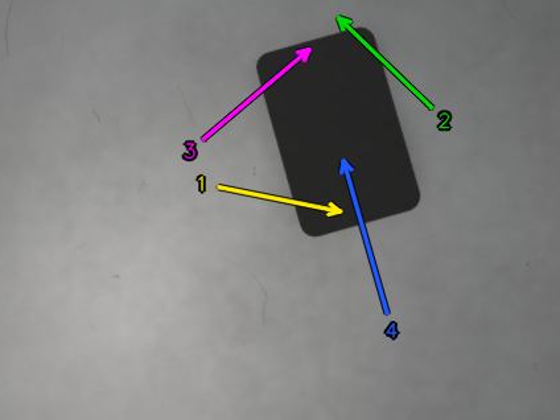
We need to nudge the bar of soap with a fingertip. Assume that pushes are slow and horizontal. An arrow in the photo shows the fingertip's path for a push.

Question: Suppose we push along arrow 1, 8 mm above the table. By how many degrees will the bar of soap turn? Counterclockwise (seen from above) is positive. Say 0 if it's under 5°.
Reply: 33
